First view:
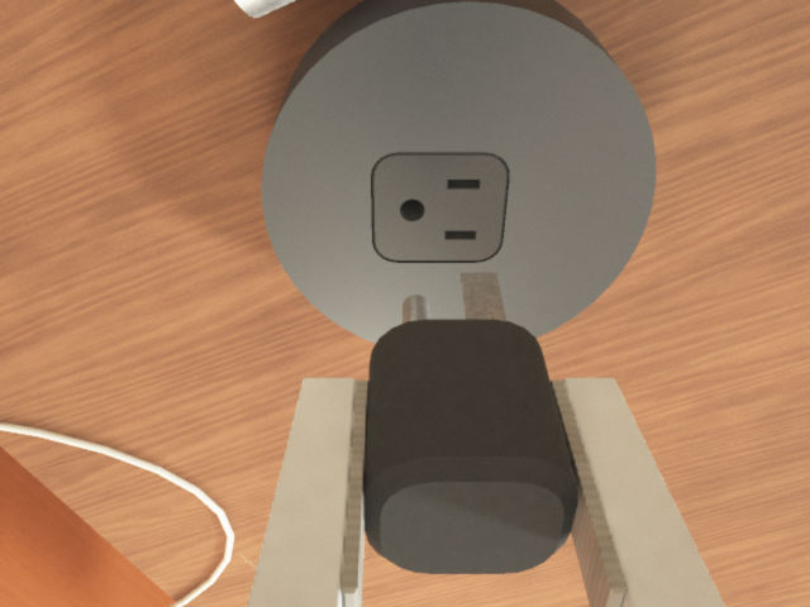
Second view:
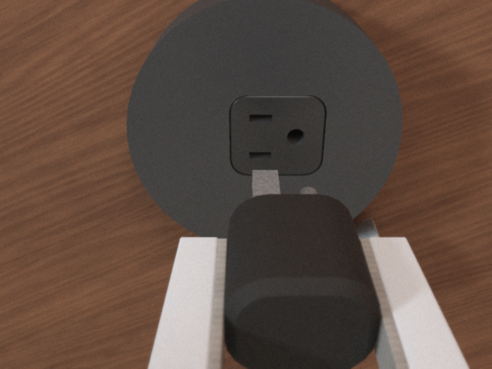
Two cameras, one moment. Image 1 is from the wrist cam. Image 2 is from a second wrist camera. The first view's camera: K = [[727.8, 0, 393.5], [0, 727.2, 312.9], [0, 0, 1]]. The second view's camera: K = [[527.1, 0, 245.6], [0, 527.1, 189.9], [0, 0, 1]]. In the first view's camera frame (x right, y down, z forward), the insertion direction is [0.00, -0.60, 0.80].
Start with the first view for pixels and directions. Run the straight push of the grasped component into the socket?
Yes. It's lined up and straight, so slide it straight in.
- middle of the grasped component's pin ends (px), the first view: (447, 303)
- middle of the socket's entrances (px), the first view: (438, 210)
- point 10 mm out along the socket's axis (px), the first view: (441, 233)
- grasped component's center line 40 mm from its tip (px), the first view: (464, 473)
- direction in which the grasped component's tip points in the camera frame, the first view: [0.00, -0.60, 0.80]
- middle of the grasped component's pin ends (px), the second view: (284, 193)
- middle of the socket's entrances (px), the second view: (277, 137)
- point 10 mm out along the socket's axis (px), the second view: (278, 151)
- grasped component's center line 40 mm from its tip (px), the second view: (297, 300)
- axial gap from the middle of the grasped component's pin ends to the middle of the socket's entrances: 35 mm
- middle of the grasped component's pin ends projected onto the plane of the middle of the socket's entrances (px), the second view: (277, 137)
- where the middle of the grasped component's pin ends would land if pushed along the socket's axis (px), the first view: (438, 210)
